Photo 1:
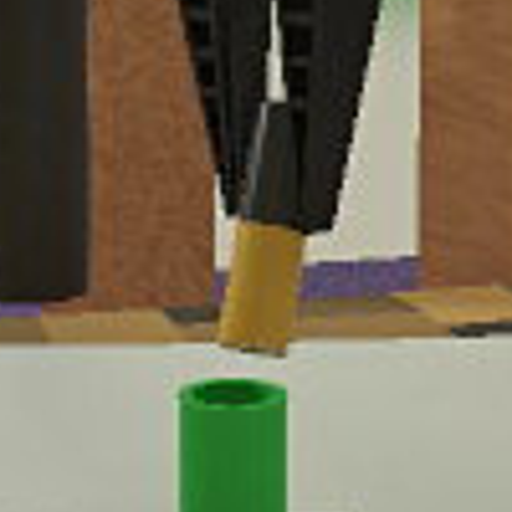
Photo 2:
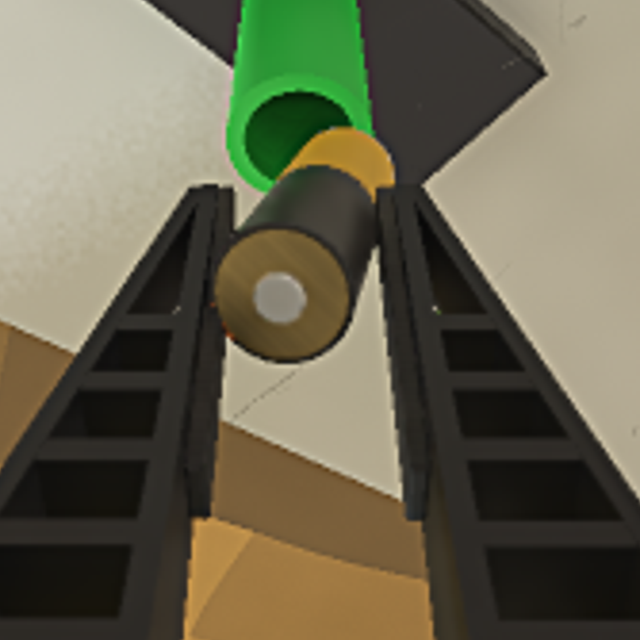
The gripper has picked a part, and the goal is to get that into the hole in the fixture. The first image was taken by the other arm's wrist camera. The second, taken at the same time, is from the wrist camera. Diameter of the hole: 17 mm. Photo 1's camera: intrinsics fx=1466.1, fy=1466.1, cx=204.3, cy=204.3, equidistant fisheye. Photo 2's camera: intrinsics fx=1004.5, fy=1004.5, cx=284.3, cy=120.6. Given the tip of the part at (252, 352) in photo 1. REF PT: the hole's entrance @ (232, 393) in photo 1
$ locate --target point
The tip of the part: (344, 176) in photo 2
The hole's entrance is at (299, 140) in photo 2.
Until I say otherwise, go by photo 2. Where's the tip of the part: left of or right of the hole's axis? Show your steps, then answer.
Tip at (344, 176), hole at (299, 140)
Gap along the axis ≈ 10.2 mm
Pushed straight in, it lands at (342, 140)
Its miss has a component of 42.7 px right
Scale that way ≈ 6.57 px/mm
Offset = 42.7 / 6.57 = 6.5 mm
=> Right
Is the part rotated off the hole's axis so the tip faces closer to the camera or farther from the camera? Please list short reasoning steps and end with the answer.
Tip at (344, 176)
50 mm back along its center line: (280, 295)
If it were straight, that would be at (363, 444)
The difference has a component of 126.5 px closer to the camera
At about 7.7 px/mm, that's 126.5 / 7.7 = 16.4 mm
Its back end leans asin(16.4 / 50) = 19° that way, so its tip points farther from the camera
=> Farther
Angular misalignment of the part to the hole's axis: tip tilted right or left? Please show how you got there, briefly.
Tip at (344, 176)
50 mm back along its center line: (280, 295)
If it were straight, that would be at (363, 444)
The difference has a component of 77.1 px left
At about 10.26 px/mm, that's 77.1 / 10.26 = 7.5 mm
Its back end leans asin(7.5 / 50) = 9° that way, so its tip points right
=> Right
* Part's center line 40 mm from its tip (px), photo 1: (284, 156)
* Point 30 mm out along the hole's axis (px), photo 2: (298, 260)
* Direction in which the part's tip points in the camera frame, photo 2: [0.18, -0.17, 0.97]
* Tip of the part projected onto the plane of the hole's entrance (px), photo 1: (252, 401)
